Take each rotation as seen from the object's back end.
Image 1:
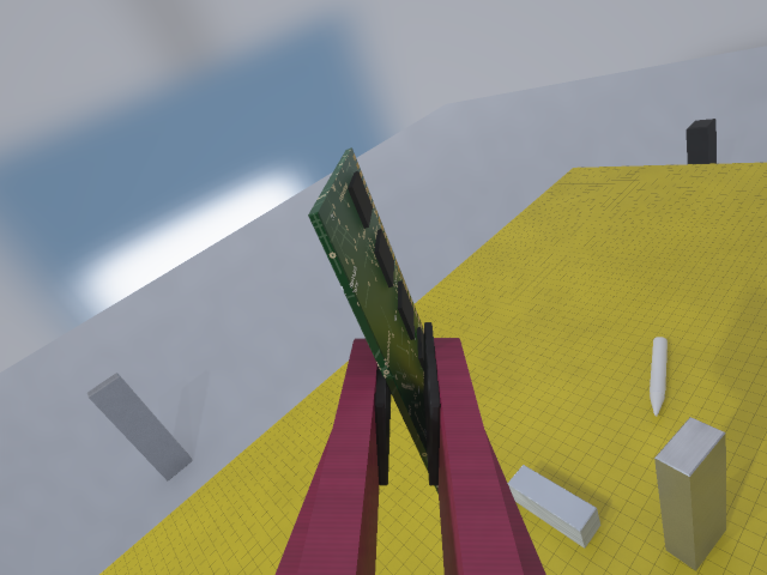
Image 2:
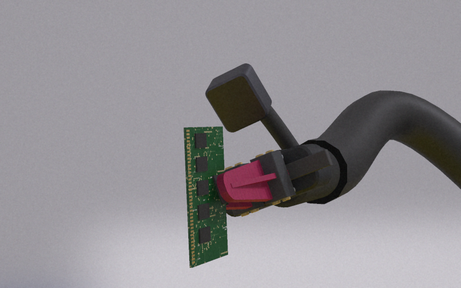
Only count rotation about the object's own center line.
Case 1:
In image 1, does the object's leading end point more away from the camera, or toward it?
Away
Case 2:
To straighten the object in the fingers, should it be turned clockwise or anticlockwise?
Clockwise
